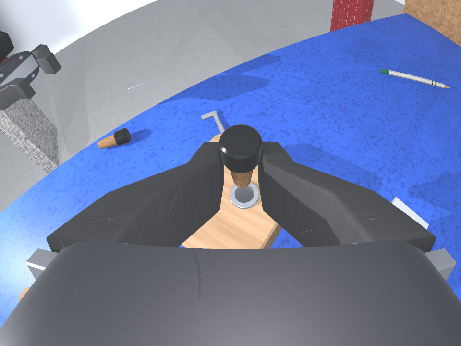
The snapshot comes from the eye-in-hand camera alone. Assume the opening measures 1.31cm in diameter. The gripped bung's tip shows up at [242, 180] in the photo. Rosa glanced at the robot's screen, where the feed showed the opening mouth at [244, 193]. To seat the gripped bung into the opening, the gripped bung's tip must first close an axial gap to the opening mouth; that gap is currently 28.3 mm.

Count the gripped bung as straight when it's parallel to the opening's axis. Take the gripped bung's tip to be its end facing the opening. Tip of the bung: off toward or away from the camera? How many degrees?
Away, 4°

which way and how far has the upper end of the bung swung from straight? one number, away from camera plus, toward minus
-4°

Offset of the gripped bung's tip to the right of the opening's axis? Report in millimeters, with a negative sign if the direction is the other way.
0

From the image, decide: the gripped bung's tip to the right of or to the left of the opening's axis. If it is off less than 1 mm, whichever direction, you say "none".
none

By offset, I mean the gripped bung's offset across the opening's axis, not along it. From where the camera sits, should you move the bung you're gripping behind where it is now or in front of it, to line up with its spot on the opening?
Behind

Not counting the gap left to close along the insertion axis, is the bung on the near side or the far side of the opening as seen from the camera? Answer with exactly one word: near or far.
near

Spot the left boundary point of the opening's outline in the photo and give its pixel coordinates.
[234, 195]

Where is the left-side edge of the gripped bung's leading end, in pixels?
[233, 181]

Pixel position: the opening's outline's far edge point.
[242, 185]

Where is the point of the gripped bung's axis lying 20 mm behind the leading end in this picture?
[241, 161]

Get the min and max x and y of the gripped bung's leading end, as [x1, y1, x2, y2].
[233, 172, 250, 187]

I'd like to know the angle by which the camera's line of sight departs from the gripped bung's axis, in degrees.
26

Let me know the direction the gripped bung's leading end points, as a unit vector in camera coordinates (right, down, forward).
[0.06, 0.45, 0.89]

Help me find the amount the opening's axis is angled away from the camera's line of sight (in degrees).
27

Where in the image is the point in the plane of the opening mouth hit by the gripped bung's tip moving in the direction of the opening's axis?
[245, 201]

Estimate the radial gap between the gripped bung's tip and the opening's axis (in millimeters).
6
